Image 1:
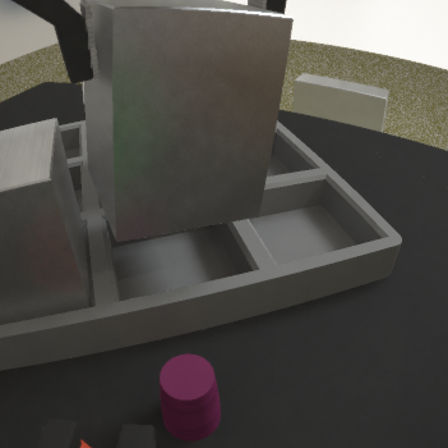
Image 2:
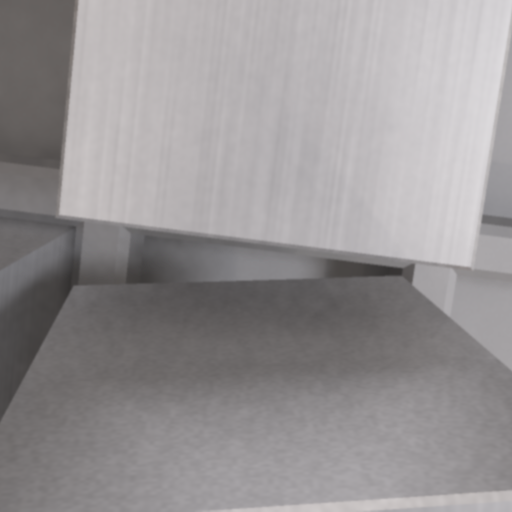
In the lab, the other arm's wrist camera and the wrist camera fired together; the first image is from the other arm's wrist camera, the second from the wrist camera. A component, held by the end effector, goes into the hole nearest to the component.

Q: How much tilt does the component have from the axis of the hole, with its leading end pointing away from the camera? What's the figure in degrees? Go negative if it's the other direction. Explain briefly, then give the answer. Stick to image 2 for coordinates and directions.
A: Leading end at x=243, y=434
20 mm back along its center line: x=253, y=491
If it were straight, that would be at x=235, y=489
The difference has a component of 0.2 px further from the camera
At about 6.36 px/mm, that's 0.2 / 6.36 = 0.0 mm
Its rear end leans asin(0.0 / 20) = 0° that way
So: 0
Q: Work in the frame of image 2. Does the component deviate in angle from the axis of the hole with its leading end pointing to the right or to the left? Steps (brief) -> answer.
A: Leading end at x=243, y=434
20 mm back along its center line: x=253, y=491
If it were straight, that would be at x=235, y=489
The difference has a component of 18.1 px to the right
At about 6.72 px/mm, that's 18.1 / 6.72 = 2.7 mm
Its rear end leans asin(2.7 / 20) = 8° that way, so its leading end points to the left
So: Left
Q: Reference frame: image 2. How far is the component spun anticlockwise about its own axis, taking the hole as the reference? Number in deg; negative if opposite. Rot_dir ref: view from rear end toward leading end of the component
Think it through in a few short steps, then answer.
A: Across its leading end, its midline runs from x=84, y=443 to x=394, y=426
Matched to the hole, that would run from x=84, y=424 to x=392, y=444
So it's rolled about 7° anticlockwise
So: +7
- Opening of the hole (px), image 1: x=171, y=240
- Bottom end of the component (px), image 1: x=166, y=191
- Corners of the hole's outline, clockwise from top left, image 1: x=104, y=217, x=213, y=196, x=253, y=267, x=117, y=297
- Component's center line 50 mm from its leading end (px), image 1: x=173, y=70
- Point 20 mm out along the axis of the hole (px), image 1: x=167, y=202
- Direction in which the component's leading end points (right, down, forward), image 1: [-0.07, 0.79, 0.61]
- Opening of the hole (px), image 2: x=250, y=385
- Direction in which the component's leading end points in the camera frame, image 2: [-0.13, -0.15, 0.98]
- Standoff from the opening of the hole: 25.2 mm
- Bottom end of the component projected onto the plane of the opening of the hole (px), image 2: x=250, y=384
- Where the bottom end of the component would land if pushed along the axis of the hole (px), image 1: x=171, y=239
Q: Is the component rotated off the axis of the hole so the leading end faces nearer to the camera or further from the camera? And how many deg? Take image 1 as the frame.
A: Nearer, 1 degree
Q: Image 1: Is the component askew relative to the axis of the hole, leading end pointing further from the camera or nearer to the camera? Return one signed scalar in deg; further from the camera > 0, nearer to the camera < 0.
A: -1
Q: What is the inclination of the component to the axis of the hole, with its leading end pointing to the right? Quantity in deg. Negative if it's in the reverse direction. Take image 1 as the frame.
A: -8
